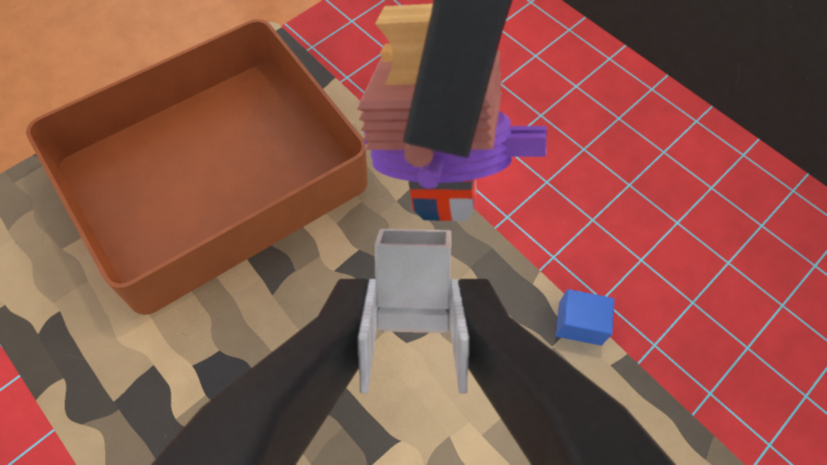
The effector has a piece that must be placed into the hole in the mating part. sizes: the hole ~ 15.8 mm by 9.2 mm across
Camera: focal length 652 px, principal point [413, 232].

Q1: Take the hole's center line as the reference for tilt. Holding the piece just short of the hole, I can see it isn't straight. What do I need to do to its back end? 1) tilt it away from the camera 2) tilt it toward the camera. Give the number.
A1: 1

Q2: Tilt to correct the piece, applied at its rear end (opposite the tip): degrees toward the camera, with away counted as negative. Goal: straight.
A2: -19.3°

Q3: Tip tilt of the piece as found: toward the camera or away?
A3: As found, the tip is tilted 19.3° away from the camera.

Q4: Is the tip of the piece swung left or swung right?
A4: It's swung right.

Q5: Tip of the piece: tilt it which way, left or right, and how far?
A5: 6.0° to the left

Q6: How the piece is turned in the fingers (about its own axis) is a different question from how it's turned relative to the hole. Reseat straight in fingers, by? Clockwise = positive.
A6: -8.0°

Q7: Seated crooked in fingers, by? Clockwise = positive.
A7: +8.0°

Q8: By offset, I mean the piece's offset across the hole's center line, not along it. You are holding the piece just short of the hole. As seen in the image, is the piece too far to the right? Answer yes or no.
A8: Yes

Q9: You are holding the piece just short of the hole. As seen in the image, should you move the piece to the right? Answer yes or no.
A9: No

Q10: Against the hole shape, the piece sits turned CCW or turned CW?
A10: CW

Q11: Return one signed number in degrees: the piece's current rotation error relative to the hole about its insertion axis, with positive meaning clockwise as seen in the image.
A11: 7.1
